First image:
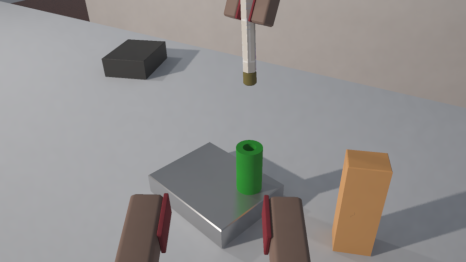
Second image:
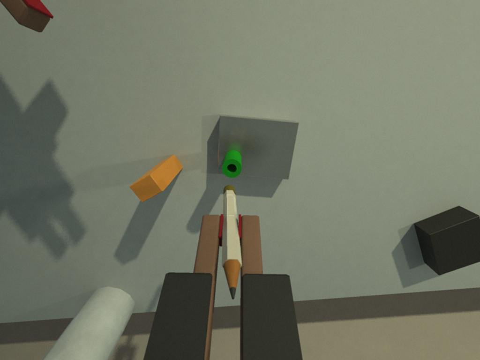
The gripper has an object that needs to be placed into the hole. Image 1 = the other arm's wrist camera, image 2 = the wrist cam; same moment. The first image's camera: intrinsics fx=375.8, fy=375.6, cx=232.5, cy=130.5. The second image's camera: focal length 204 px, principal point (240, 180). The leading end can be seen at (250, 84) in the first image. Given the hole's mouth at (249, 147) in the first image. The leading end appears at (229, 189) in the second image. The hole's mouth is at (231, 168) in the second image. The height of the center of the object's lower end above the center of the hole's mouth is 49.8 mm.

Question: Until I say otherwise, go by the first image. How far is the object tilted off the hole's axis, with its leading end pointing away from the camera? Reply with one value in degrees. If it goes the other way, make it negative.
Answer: -4
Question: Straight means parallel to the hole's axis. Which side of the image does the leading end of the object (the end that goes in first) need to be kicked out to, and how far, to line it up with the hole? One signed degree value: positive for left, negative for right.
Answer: 2°
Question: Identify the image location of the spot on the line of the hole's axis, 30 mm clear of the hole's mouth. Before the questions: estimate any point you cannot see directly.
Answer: (249, 110)
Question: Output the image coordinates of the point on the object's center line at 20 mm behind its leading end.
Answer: (249, 53)
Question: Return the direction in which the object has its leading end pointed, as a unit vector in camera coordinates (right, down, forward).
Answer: [0.05, 0.88, 0.48]
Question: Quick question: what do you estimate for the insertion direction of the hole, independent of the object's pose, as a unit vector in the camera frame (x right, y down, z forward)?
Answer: [0.02, 0.85, 0.53]
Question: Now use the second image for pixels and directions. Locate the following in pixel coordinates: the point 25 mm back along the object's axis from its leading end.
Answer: (229, 206)
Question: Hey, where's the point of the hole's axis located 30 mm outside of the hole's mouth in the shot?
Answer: (230, 179)
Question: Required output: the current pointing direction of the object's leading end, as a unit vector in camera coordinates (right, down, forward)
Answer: [-0.06, -0.40, 0.92]
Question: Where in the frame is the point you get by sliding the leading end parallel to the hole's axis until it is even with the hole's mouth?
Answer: (231, 168)
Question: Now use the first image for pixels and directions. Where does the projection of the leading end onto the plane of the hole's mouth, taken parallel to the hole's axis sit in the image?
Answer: (249, 147)
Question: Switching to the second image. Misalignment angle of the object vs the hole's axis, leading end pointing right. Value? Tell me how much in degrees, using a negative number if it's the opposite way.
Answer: -4
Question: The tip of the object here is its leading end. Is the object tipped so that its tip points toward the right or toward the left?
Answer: Its tip points toward the left.
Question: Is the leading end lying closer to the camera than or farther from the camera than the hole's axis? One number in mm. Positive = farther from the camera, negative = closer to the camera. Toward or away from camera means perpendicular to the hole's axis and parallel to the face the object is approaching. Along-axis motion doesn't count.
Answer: 0.0
